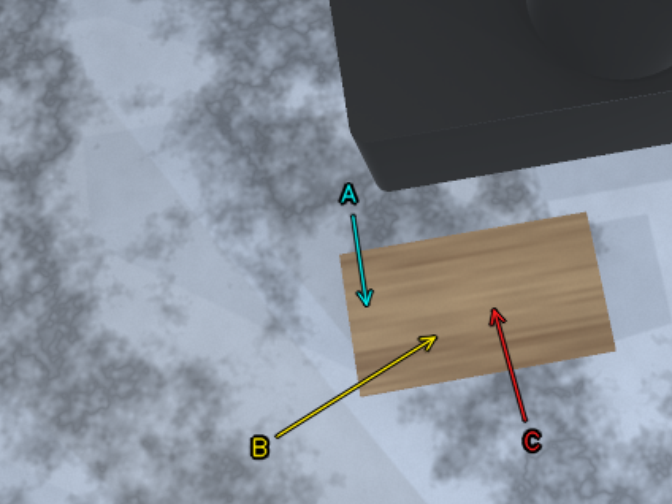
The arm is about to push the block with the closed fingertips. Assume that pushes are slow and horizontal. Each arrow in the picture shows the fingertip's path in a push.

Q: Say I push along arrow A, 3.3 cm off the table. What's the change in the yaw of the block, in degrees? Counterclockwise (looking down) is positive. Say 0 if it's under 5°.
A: 20
